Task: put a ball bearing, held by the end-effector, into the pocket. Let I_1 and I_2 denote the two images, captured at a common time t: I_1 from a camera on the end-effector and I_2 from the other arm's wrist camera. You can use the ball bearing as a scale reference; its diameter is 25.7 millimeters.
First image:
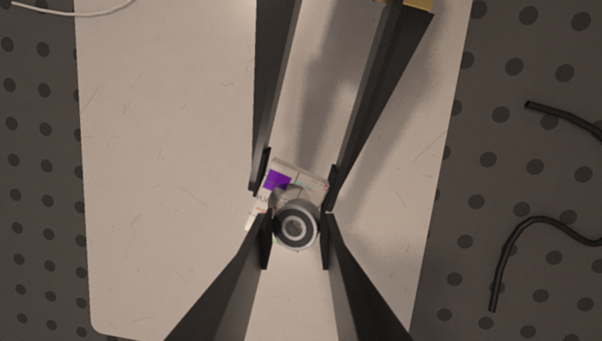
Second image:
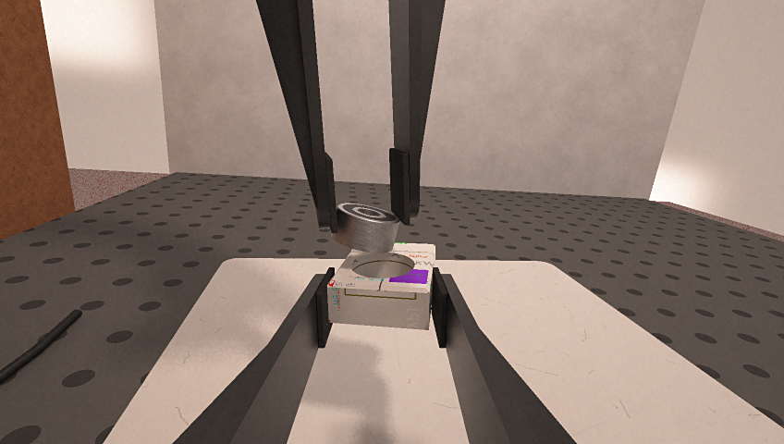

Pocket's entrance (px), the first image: [289, 204]
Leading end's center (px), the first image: [300, 220]
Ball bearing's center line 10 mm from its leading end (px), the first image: [295, 226]
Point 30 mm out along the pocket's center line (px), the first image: [285, 223]
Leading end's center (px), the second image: [362, 241]
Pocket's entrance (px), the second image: [382, 264]
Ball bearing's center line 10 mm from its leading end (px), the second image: [367, 218]
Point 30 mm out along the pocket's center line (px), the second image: [381, 191]
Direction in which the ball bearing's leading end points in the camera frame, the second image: [-0.24, 0.94, 0.23]
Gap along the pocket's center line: 8.4 mm
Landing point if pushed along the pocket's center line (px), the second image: [363, 260]
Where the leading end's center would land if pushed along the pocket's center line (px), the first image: [300, 215]

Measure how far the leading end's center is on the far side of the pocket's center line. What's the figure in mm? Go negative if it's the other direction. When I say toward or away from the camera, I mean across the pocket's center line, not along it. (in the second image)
+5.1

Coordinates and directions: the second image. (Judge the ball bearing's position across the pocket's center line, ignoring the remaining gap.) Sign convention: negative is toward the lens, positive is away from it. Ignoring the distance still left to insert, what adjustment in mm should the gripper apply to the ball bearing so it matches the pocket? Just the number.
-5.1

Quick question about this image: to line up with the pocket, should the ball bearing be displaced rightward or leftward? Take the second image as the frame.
It should be displaced rightward.

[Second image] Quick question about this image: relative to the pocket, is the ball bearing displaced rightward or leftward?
It's displaced leftward.

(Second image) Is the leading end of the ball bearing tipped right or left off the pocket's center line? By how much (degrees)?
Left, 15 deg

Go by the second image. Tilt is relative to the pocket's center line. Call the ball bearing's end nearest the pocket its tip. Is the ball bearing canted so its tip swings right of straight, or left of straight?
Left

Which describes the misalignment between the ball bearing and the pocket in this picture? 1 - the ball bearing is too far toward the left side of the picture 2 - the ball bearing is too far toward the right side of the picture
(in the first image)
2

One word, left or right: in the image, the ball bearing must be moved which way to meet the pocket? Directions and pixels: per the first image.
left
